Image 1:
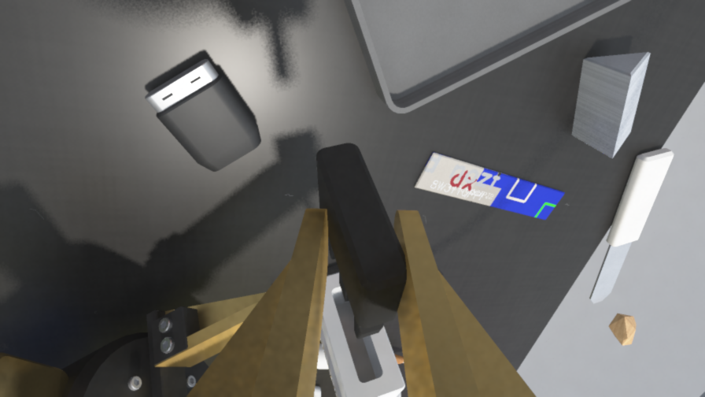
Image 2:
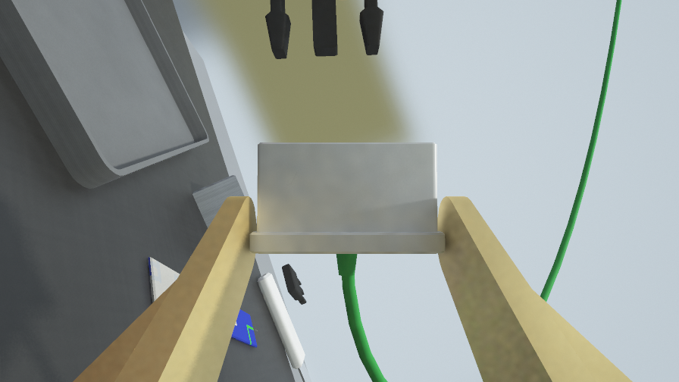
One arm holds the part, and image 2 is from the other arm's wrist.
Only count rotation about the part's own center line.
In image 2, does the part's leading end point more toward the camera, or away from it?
Toward

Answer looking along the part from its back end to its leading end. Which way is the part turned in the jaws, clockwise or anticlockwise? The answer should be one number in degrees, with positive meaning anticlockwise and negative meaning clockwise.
19

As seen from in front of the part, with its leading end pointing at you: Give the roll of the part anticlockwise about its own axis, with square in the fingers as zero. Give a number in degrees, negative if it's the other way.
-19

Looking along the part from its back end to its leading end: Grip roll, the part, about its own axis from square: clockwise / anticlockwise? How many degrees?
Anticlockwise, 19 degrees

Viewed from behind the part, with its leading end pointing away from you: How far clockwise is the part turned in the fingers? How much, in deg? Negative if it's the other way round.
-19
